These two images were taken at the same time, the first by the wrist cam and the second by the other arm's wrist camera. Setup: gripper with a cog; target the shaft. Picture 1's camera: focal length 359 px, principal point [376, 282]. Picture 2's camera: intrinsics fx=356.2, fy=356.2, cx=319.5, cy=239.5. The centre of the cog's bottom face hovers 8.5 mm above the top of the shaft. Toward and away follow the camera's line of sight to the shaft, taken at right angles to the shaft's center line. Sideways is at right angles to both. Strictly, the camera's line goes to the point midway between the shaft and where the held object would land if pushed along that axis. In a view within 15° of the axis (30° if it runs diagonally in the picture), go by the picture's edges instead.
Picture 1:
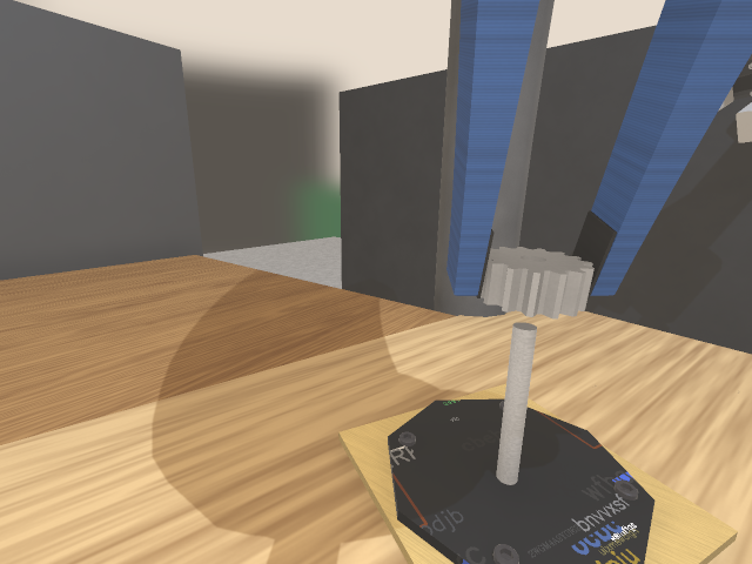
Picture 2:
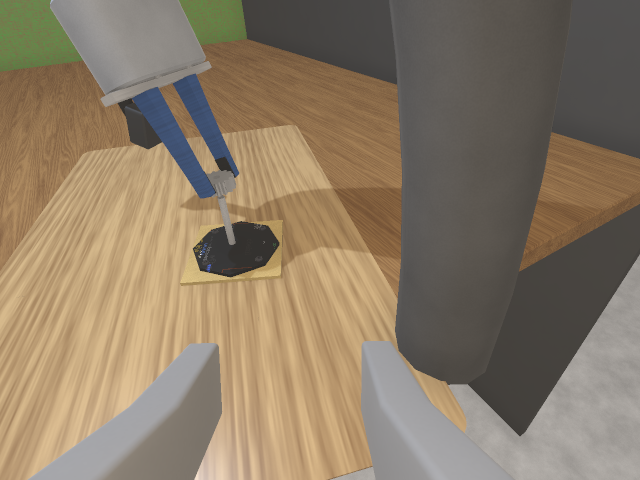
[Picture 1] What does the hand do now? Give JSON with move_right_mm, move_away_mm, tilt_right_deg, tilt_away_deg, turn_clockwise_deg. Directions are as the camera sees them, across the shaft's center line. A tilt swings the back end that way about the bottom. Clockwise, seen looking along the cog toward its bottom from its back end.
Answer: {"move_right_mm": 0.4, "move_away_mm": -1.1, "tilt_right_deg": -2, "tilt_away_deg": 4, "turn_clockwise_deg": 0}
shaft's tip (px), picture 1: [525, 326]
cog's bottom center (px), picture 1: [527, 297]
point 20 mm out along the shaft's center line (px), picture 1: [533, 259]
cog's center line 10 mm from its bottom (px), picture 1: [532, 264]
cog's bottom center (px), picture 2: [219, 189]
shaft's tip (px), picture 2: [220, 196]
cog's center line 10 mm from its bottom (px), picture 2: [216, 179]
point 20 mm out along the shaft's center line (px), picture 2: [216, 177]
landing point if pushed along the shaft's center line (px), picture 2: [221, 197]
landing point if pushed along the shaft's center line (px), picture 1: [523, 324]
